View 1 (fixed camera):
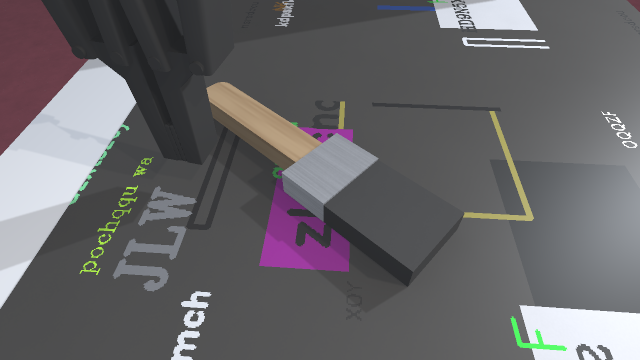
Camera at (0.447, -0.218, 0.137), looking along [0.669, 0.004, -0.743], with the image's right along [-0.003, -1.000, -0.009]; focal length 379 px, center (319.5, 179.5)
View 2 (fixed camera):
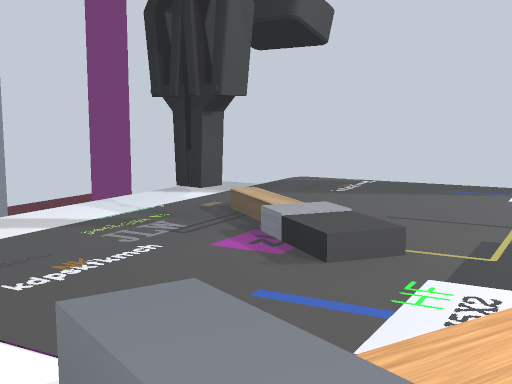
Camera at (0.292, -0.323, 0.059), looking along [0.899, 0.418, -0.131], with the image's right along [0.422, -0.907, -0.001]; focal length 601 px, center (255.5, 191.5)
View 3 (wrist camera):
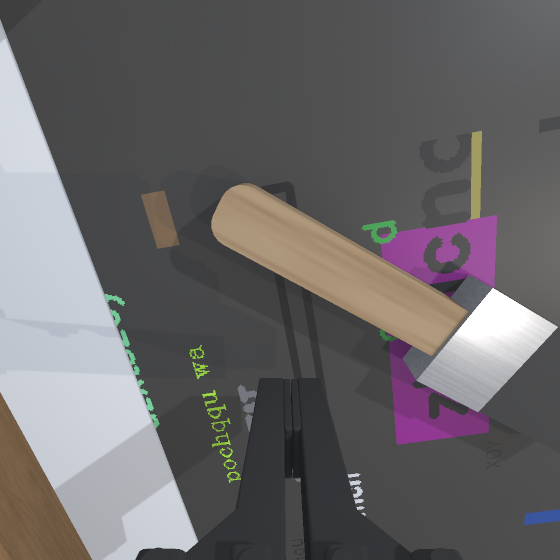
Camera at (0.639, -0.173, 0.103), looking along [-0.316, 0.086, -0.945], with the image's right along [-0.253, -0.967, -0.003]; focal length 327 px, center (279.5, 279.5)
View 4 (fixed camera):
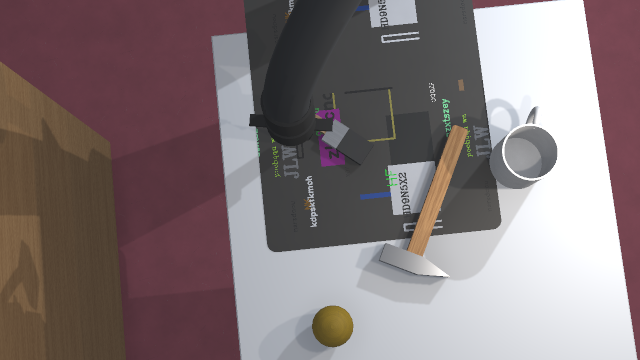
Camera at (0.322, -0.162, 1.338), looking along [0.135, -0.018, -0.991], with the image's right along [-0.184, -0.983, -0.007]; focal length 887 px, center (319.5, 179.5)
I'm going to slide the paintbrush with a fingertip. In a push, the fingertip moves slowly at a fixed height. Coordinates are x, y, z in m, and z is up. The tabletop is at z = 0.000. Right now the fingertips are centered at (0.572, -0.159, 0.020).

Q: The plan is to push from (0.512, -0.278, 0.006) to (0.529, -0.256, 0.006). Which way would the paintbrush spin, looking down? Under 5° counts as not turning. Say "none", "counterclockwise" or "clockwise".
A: none
